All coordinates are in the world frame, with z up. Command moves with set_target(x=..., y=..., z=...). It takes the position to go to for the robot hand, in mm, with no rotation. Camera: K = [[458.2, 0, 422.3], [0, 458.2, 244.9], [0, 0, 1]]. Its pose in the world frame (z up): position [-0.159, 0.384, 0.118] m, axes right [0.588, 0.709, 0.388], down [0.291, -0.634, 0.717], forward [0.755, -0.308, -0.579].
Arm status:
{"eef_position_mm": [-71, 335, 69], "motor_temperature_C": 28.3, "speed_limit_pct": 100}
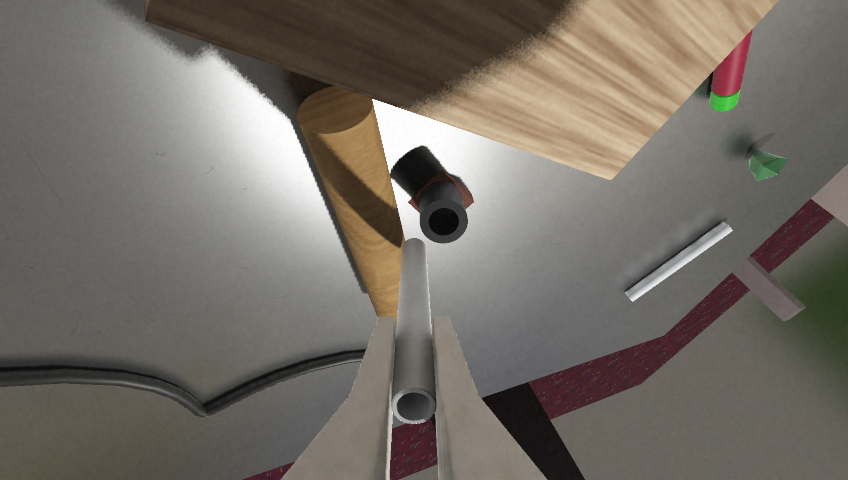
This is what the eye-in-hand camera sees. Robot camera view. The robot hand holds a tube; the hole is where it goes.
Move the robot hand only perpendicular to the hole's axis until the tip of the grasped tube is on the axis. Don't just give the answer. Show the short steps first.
Now at [-71, 335, 69]
Move by [0, 15, 0]
x: -71 + 0 = -71
y: 335 + 15 = 350
z: 69 + 0 = 69
=> set_target(x=-71, y=350, z=69)
